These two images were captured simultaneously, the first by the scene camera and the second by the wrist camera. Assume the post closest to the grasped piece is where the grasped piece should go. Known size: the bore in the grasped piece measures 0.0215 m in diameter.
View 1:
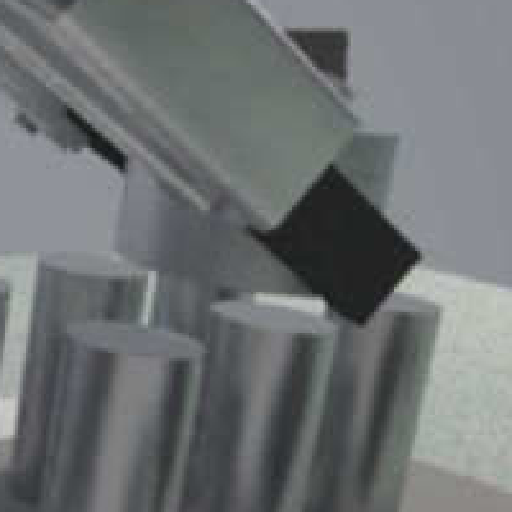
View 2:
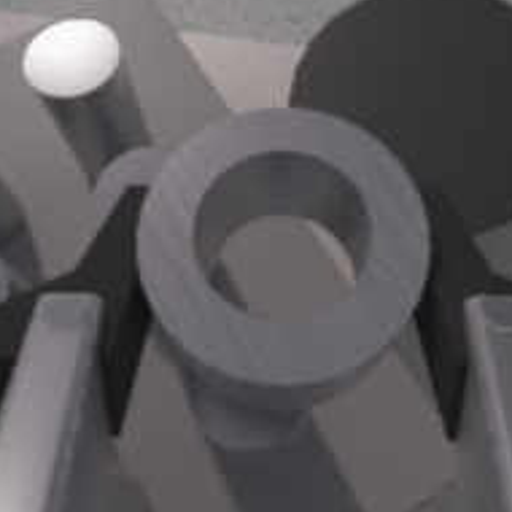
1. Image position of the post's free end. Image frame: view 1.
(135, 339)
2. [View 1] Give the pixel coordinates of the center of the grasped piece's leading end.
(239, 267)
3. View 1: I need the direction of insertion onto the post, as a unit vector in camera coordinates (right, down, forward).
[-0.12, 0.96, 0.24]
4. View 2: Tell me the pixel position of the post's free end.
(248, 378)
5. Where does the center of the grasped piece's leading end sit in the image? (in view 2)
(282, 282)
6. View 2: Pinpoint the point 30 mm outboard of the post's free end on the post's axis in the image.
(236, 333)
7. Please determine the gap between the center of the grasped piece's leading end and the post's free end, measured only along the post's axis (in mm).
12
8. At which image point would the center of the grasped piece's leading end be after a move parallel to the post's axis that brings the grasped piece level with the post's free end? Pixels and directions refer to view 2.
(282, 305)
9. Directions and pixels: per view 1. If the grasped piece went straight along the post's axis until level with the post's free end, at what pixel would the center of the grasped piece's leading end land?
(224, 353)
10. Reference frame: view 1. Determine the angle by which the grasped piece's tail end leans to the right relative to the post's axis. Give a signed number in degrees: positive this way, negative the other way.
0
